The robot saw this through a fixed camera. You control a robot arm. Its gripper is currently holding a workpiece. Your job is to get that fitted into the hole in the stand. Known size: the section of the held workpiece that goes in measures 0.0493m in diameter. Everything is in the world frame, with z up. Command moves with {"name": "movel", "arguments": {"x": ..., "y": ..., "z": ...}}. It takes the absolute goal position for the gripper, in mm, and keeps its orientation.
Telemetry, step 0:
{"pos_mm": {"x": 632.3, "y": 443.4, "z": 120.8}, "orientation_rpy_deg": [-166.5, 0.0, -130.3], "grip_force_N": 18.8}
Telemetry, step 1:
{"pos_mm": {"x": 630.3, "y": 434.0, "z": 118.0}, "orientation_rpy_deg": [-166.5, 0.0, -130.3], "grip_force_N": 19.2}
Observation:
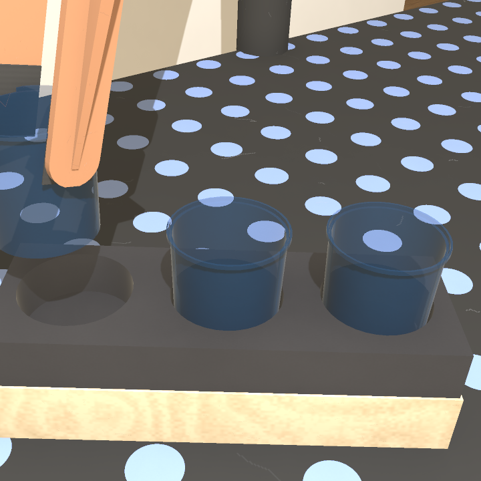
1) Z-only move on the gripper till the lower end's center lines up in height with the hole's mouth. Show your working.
Now at {"x": 630.3, "y": 434.0, "z": 118.0}
Move by {"x": 0.0, "y": 0.0, "z": -22.0}
x: 630.3 + 0.0 = 630.3
y: 434.0 + 0.0 = 434.0
z: 118.0 - 22.0 = 96.0
Answer: {"name": "movel", "arguments": {"x": 630.3, "y": 434.0, "z": 96.0}}
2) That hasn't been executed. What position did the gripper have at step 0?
{"x": 632.3, "y": 443.4, "z": 120.8}
